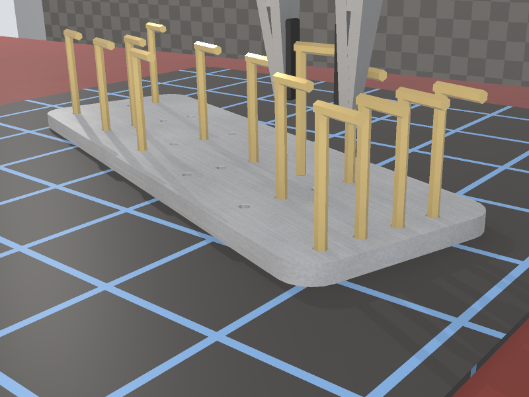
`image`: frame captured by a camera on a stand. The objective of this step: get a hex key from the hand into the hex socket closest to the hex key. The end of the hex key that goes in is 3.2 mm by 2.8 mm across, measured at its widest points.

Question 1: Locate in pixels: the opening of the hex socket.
(316, 189)
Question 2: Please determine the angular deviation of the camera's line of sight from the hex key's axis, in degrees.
72
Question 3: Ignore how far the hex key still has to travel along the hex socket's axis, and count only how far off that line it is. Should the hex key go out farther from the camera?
No
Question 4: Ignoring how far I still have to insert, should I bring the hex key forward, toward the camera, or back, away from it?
I should bring it forward.
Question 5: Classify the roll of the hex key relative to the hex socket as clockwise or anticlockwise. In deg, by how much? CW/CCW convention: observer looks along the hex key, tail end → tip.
Can't tell exactly from this view: somewhere between 8 degrees clockwise and 35 degrees anticlockwise. A closer look or another angle would help.
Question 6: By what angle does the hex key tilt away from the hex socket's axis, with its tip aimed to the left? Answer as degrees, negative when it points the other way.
0
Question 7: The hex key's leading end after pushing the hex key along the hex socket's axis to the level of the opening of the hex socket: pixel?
(301, 182)
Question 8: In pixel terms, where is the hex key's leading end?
(301, 174)
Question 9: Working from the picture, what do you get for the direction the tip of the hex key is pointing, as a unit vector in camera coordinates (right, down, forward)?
[0.01, 0.94, 0.34]
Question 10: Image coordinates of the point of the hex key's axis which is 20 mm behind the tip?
(301, 107)
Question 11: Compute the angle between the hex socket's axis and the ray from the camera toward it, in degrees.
71
